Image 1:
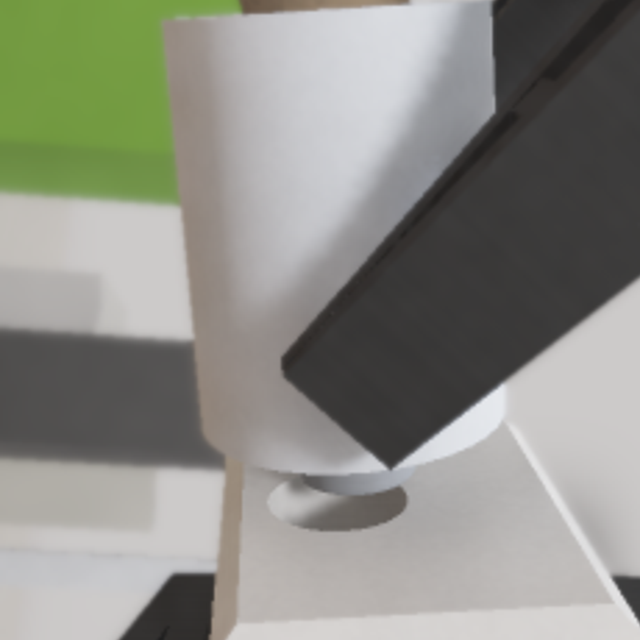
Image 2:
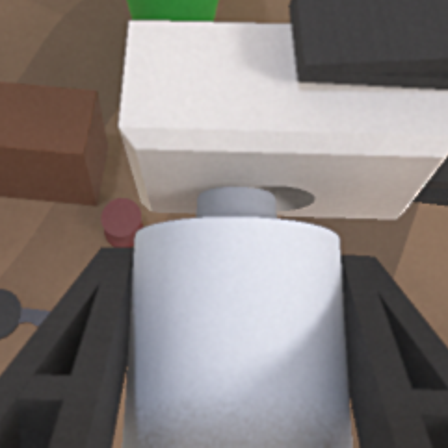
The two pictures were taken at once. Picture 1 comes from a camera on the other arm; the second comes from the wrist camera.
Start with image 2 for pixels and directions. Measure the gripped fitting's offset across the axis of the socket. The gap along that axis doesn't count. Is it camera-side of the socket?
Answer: Yes.
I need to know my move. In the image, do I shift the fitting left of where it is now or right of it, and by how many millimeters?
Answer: Right of it, 4.7 mm
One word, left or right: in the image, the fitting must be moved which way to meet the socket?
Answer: right
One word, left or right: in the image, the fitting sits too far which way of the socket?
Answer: left
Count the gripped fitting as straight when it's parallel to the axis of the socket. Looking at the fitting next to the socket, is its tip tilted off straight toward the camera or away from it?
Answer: Its tip is tilted off toward the camera.
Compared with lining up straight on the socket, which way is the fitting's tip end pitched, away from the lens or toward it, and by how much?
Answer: Toward the lens, 3°
